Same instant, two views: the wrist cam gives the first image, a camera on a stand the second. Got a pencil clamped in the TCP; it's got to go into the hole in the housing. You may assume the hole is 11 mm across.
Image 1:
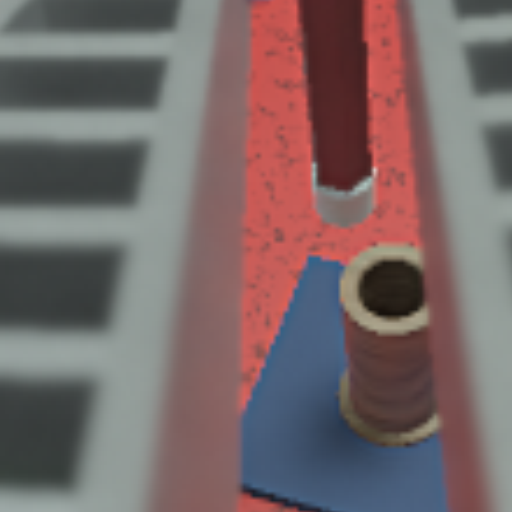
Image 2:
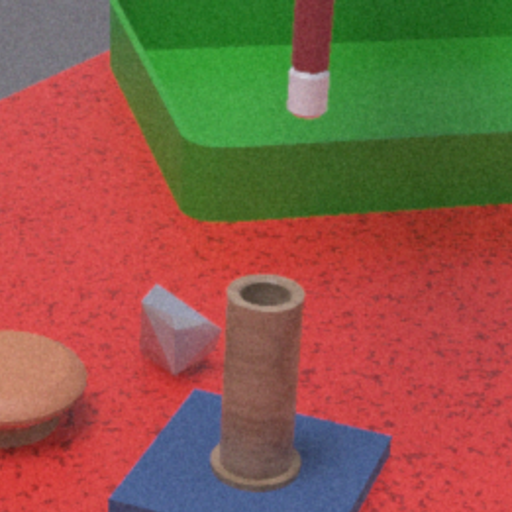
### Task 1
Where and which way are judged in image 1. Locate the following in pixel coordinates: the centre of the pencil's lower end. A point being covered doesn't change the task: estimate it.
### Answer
[344, 206]

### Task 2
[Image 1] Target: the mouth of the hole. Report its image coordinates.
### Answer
[393, 287]

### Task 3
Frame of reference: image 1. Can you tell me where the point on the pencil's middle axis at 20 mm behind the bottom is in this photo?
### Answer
[338, 122]

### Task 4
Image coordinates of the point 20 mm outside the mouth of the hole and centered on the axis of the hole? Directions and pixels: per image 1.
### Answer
[391, 225]

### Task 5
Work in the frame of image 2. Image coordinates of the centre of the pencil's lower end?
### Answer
[306, 112]

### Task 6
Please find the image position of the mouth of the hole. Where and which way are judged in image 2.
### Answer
[265, 292]

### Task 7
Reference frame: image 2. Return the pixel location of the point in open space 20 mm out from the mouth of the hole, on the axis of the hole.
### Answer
[270, 207]

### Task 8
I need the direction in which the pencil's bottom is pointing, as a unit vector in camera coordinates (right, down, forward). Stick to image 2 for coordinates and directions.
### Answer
[-0.06, 0.82, 0.57]

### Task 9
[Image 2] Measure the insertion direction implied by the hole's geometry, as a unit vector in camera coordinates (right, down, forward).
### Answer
[-0.06, 0.82, 0.57]

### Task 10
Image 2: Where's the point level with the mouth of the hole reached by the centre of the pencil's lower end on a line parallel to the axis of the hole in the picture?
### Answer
[294, 277]

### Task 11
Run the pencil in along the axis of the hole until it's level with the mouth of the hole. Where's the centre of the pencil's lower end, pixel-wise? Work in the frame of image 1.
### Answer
[354, 329]

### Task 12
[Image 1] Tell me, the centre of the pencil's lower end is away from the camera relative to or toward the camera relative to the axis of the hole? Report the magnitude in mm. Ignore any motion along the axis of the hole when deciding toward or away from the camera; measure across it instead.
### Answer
Toward, 7.3 mm

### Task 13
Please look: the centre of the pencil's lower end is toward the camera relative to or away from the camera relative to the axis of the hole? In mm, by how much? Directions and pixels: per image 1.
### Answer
Toward, 7.3 mm
